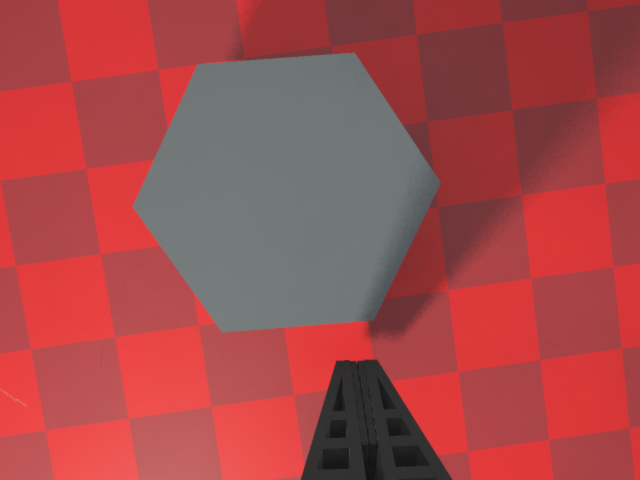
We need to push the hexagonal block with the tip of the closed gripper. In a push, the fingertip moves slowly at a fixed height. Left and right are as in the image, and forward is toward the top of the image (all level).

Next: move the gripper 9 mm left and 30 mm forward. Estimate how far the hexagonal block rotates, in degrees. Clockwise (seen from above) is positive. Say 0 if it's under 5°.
0

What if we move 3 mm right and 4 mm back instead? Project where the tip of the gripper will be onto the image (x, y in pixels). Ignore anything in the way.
(365, 401)
